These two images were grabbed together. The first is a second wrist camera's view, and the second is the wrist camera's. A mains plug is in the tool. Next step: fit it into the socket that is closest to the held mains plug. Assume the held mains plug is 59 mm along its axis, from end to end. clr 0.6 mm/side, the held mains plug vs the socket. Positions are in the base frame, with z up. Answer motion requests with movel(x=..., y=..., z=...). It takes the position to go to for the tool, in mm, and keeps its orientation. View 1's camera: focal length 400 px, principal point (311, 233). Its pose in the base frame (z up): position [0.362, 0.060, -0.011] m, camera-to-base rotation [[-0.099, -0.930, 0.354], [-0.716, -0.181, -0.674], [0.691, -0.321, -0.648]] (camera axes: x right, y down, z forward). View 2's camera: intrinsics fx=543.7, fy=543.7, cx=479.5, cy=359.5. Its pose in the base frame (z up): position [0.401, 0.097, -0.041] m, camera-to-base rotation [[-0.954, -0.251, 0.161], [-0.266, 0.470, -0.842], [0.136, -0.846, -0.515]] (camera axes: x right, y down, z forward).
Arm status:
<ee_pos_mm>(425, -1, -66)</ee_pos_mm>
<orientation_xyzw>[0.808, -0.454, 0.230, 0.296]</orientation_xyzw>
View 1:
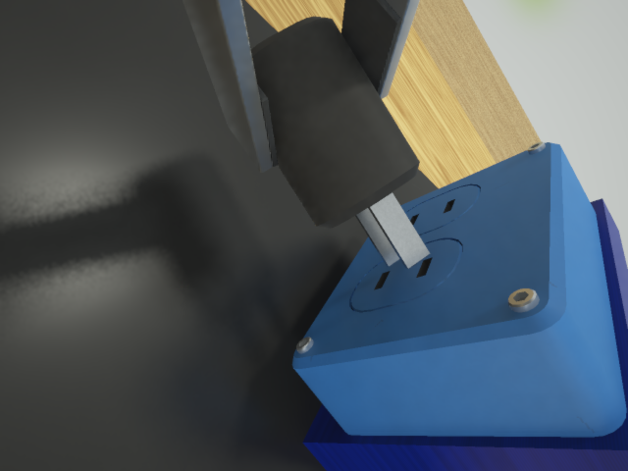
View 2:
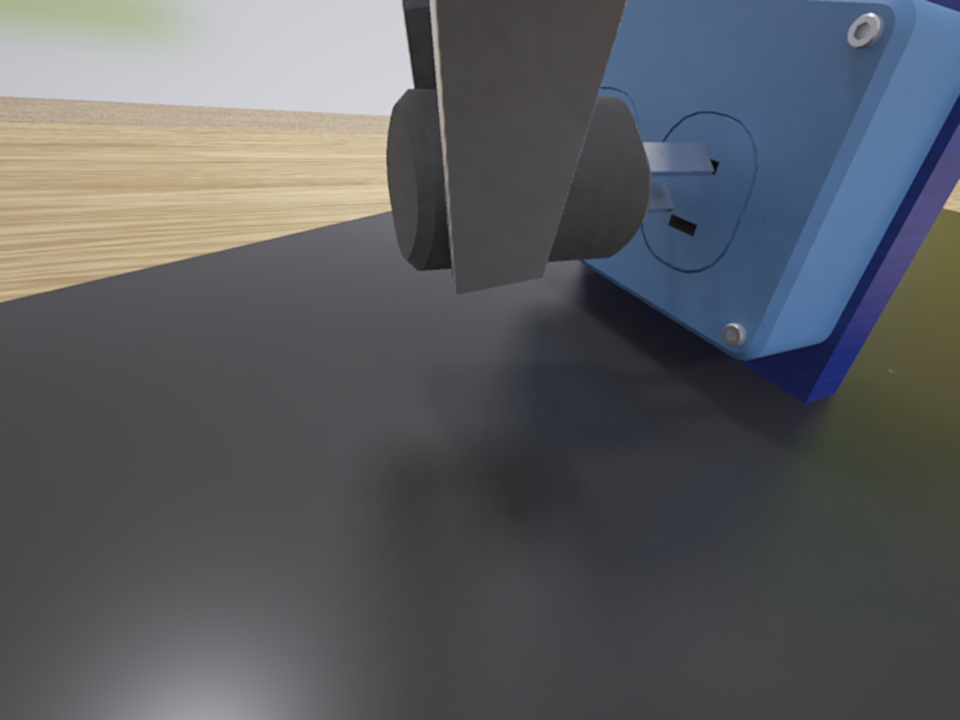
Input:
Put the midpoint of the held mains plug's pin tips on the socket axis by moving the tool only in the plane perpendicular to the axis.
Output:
movel(x=425, y=-1, z=-69)
